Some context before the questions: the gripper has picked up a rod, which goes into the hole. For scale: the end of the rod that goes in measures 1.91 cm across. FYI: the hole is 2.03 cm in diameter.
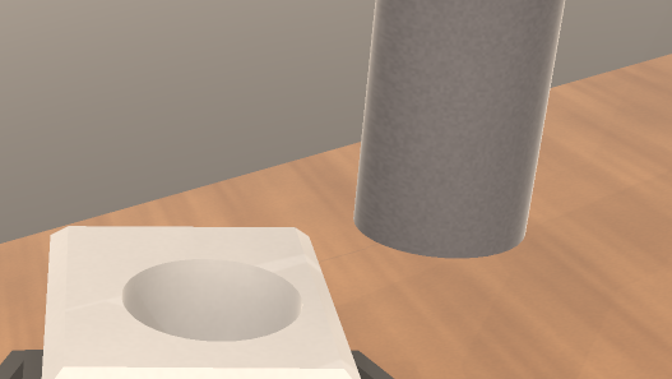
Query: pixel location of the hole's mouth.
[211, 297]

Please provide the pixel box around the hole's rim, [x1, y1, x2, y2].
[122, 259, 302, 341]

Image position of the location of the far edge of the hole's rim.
[221, 259]

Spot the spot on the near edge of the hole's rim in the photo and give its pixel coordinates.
[199, 340]

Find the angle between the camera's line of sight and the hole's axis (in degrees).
63

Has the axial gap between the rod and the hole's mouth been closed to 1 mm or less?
no

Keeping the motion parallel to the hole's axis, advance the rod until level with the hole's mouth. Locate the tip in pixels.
[430, 271]

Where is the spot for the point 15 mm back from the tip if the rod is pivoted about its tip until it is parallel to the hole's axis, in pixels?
[457, 97]

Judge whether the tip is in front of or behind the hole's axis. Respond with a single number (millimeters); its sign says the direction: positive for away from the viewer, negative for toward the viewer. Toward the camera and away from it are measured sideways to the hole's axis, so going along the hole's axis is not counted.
12

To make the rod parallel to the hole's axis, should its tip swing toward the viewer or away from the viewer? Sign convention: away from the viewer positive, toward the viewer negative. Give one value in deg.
1

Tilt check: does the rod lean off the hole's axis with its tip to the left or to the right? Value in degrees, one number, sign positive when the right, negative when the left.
1
